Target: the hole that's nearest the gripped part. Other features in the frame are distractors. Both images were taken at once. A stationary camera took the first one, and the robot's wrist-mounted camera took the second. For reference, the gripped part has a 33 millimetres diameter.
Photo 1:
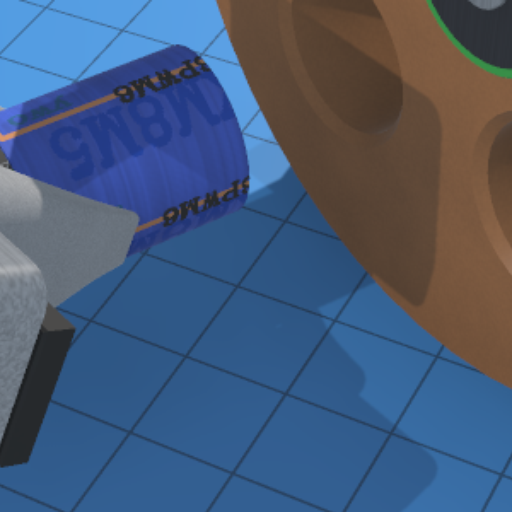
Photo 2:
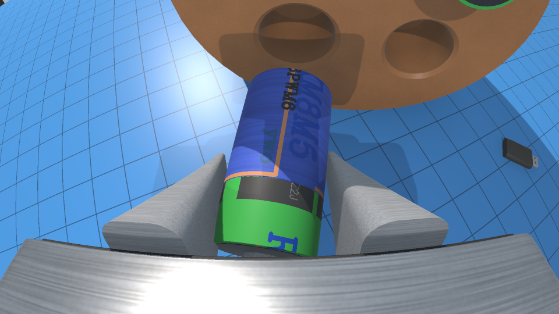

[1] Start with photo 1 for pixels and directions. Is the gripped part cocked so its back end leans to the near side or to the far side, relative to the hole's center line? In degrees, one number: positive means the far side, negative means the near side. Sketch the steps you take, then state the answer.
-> If it were straight, the gripped part would be seen about 65° from end-on
It's seen about 68° from end-on
Its back end leans 68 - 65 = 3° to the far side, so its leading end points to the near side
Final answer: 3

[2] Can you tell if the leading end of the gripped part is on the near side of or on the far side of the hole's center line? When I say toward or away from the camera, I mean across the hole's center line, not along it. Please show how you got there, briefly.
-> Photo 1: leading end at x=205, y=128, hole at x=337, y=53
Photo 2: leading end at x=289, y=96, hole at x=296, y=38
Let g be the gap along the axis, d the offset away from photo 1's camera, and s the offset downward in photo 1
s ≈ 2.3 mm
In photo 1 it looks 28.0 mm out along the axis: 0.86 g + 0.51 d = 28.0
In photo 2 it looks -1.5 mm across the axis (right is positive): -0.72 d + 0.7 s = -1.5
Solving: g = 30.0 mm, d = 4.3 mm
Final answer: Far side

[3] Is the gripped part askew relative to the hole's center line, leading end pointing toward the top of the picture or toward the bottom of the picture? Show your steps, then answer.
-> Leading end at x=205, y=128
20 mm back along its center line: x=112, y=166
If it were straight, that would be at x=116, y=170
The difference has a component of 5.8 px toward the top of the picture
At about 5.49 px/mm, that's 5.8 / 5.49 = 1.1 mm
Its back end leans asin(1.1 / 20) = 3° that way, so its leading end points toward the bottom of the picture
Final answer: Down

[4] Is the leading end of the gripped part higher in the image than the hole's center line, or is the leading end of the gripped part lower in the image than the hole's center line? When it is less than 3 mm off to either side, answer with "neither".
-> neither
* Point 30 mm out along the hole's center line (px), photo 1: x=209, y=113
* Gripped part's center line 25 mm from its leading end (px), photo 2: x=280, y=152
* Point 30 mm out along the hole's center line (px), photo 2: x=294, y=89
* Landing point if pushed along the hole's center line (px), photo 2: x=293, y=46
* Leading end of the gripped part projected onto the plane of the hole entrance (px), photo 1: x=332, y=69

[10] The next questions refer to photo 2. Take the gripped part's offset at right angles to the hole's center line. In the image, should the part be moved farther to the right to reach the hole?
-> Yes
